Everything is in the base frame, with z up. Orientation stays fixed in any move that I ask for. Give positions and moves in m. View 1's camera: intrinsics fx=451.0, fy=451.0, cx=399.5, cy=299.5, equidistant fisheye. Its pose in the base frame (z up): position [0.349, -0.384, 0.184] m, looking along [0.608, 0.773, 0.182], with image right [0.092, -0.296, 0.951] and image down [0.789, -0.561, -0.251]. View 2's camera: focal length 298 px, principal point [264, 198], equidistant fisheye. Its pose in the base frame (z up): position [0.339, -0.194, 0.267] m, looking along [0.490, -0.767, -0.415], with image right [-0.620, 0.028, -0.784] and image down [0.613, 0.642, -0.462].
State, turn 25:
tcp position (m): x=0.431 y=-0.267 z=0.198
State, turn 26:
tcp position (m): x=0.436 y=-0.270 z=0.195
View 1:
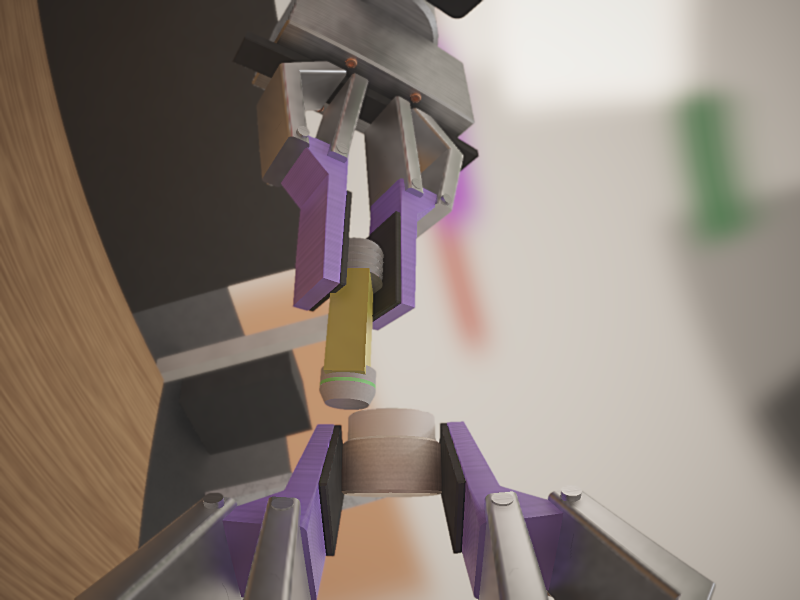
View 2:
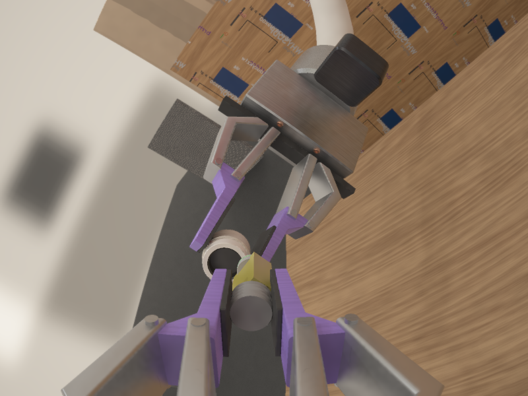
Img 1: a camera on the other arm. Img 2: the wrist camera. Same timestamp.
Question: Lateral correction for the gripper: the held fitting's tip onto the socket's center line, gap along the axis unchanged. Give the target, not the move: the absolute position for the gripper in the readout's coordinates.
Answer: x=0.445 y=-0.270 z=0.208
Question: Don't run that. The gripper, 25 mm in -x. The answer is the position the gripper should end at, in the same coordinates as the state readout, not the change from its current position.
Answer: x=0.411 y=-0.270 z=0.195
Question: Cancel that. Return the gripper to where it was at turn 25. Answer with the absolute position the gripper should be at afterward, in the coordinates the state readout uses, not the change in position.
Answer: x=0.431 y=-0.267 z=0.198
